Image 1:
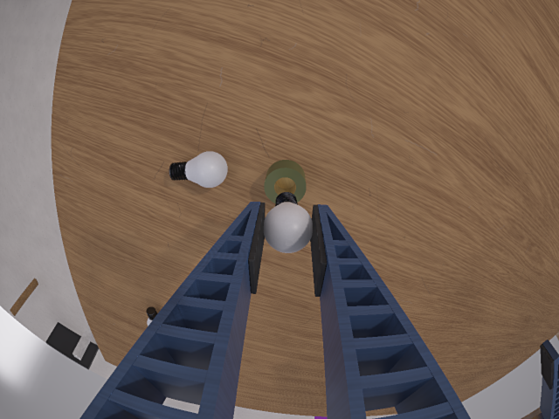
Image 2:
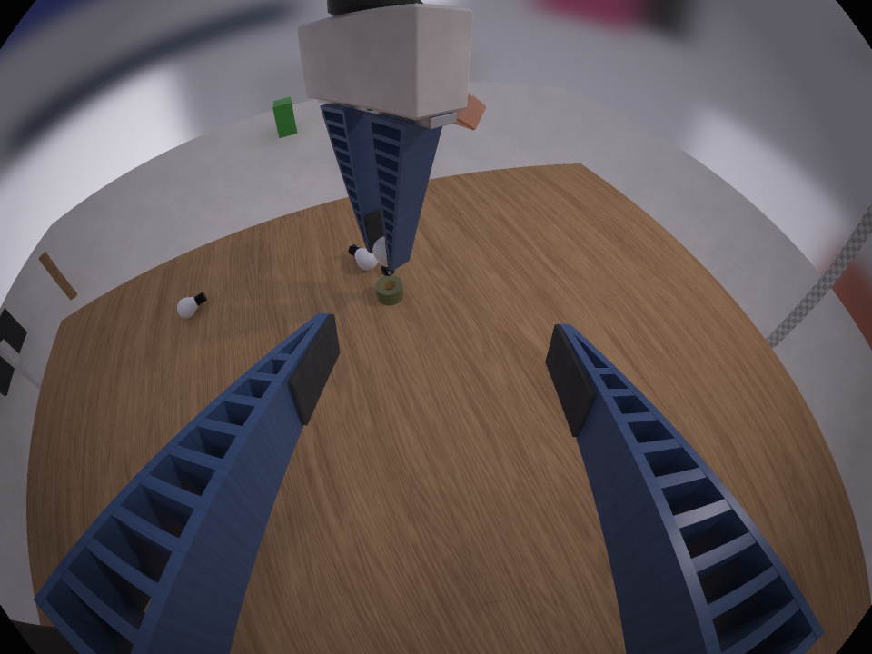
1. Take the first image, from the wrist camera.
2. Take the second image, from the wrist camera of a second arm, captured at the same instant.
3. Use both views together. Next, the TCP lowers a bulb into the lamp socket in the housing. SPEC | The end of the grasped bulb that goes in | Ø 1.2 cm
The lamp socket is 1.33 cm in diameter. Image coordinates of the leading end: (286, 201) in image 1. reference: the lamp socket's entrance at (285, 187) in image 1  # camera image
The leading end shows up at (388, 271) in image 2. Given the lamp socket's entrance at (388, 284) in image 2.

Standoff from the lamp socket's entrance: 17.2 mm
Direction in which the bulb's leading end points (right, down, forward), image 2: [-0.07, 0.57, 0.82]
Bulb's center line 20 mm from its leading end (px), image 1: (287, 221)
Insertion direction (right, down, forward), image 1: [0.04, -0.51, 0.86]
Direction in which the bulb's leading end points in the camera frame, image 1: [-0.02, -0.50, 0.86]
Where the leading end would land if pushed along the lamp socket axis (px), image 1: (286, 187)
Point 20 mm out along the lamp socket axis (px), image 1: (284, 203)

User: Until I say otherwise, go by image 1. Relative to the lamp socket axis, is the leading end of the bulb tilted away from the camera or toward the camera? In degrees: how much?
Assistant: Away, 1°

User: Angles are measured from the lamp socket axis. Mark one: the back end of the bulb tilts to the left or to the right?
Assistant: right
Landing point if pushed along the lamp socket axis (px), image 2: (389, 285)
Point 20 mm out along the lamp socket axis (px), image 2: (386, 269)

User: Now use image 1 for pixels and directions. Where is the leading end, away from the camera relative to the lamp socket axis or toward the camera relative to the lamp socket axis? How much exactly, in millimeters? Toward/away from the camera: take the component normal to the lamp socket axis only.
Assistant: Toward, 0.1 mm

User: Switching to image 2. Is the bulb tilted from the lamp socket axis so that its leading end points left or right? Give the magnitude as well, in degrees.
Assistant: Left, 2°
